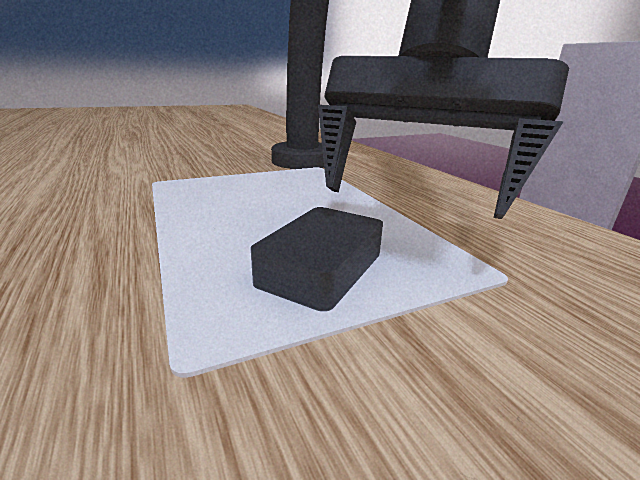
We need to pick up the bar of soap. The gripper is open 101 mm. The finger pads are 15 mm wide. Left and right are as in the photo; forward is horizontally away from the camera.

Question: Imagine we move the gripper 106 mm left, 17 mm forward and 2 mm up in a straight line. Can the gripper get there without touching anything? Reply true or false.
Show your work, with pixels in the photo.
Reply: Path of the gripper's tip: (408, 201) to (247, 187)
Height above the table: 48 mm to 49 mm
Nothing is in the way.
Answer: true
